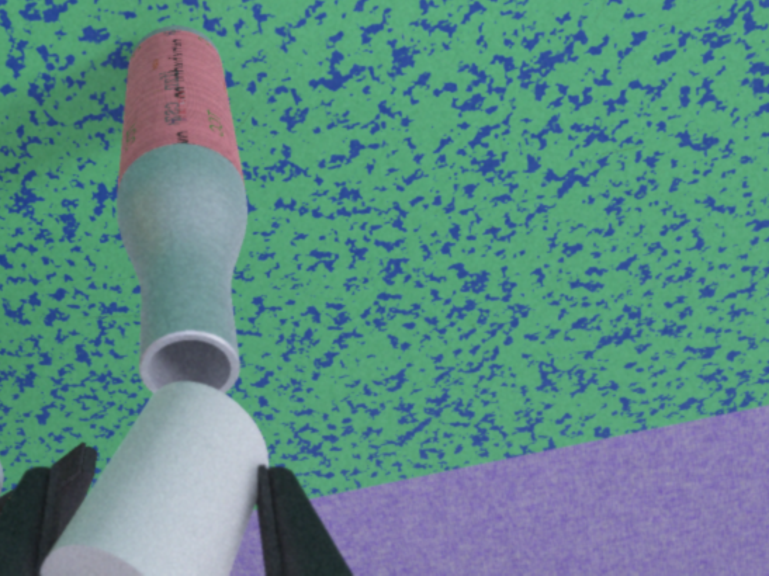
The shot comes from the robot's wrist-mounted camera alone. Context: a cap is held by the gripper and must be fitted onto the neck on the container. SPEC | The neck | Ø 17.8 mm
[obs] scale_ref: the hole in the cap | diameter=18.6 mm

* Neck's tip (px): x=189, y=370
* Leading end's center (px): x=204, y=440
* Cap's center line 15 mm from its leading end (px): x=166, y=515
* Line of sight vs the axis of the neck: 50°
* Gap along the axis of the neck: 11.3 mm
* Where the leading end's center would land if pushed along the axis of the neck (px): x=200, y=380
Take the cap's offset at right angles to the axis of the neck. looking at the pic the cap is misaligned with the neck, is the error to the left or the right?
to the right
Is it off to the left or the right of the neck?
right
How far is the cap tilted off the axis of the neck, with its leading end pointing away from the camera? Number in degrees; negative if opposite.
+12
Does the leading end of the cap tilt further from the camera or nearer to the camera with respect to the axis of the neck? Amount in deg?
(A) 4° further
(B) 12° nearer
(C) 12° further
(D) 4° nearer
C
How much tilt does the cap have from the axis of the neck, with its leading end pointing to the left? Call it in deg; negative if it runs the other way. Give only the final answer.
-24
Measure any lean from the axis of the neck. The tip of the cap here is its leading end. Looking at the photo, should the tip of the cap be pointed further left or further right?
It should be pointed further left.
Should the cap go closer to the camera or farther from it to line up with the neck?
Closer
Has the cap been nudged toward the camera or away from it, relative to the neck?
Away from it
